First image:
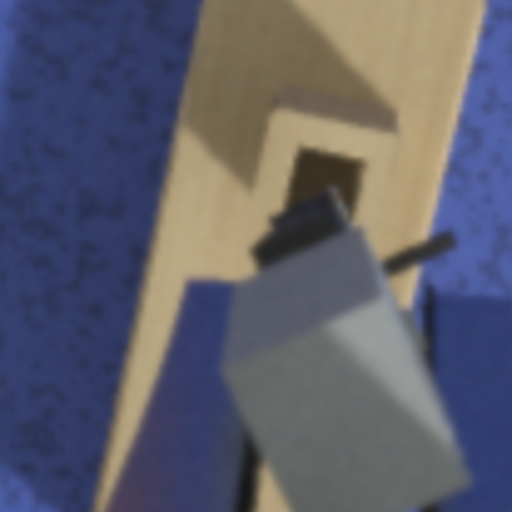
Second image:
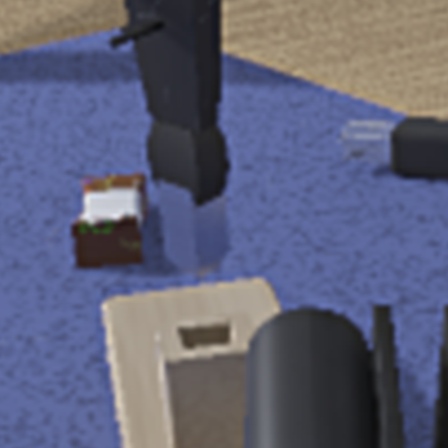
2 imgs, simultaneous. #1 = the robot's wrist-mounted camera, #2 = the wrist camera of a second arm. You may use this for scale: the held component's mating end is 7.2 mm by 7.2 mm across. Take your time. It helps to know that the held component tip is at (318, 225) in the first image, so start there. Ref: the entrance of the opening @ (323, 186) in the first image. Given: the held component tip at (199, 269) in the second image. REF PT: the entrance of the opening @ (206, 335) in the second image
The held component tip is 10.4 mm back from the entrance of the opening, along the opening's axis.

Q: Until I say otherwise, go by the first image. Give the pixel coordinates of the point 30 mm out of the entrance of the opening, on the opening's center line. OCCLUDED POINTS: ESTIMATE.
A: (320, 251)
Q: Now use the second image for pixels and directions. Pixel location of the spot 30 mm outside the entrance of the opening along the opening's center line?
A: (189, 153)
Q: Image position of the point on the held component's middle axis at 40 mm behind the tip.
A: (174, 26)
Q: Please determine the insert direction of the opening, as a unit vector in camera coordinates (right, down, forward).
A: [0.07, 0.88, 0.46]
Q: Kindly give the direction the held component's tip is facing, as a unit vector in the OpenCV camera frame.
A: [0.07, 0.83, 0.55]
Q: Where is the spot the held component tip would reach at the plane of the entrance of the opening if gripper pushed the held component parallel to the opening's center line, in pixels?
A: (205, 329)
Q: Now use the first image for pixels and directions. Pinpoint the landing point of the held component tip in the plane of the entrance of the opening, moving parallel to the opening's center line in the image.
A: (319, 204)
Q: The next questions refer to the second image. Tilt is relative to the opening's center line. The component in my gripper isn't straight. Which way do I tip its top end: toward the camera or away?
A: Away from the camera.
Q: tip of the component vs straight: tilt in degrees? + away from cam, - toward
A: +5.8°
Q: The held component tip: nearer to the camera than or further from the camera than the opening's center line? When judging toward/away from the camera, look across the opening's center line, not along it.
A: Further
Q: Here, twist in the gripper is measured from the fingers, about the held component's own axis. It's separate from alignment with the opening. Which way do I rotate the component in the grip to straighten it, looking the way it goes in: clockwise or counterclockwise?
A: clockwise
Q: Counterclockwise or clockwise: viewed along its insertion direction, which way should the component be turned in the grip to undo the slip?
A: It should be turned clockwise in the grip.
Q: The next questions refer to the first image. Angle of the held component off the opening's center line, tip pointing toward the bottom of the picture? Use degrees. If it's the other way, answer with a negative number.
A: +5.5
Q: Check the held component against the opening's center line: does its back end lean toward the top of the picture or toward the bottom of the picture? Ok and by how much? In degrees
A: Up, 5.5 degrees
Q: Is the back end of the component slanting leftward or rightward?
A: It slants rightward.
